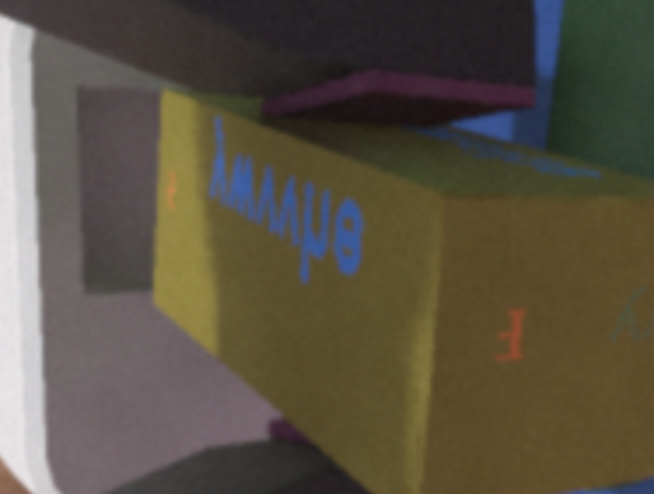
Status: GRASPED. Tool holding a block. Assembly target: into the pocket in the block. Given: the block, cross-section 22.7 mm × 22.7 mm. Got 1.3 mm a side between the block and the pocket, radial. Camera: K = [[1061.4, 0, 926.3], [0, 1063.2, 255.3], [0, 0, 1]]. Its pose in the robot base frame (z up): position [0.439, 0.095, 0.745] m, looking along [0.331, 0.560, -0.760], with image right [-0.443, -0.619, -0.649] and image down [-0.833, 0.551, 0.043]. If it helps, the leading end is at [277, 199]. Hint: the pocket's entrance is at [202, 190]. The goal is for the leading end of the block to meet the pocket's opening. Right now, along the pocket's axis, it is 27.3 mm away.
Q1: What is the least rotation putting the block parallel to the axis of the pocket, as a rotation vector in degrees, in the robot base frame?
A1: [1, -1, 7]
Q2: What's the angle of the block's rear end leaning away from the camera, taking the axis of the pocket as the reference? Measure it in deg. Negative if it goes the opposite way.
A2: 0
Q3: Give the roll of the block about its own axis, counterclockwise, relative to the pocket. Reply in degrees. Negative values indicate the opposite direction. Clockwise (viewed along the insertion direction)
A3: -2
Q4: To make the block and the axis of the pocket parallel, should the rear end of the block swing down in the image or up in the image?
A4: Up
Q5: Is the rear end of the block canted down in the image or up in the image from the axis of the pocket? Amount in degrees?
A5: Down, 7°
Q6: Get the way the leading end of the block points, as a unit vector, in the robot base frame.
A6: [0.71, 0.70, -0.02]
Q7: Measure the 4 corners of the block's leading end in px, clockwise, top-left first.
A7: [165, 92], [385, 111], [372, 290], [157, 297]
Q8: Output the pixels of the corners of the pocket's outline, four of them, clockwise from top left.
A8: [76, 84], [307, 98], [310, 282], [83, 295]
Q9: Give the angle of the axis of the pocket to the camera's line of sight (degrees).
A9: 15°
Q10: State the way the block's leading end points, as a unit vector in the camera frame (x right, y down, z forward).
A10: [-0.74, -0.20, 0.64]
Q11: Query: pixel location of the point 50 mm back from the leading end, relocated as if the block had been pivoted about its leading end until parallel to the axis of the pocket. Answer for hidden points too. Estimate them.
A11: [500, 226]
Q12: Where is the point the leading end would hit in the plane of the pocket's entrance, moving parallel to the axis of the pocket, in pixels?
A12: [200, 189]
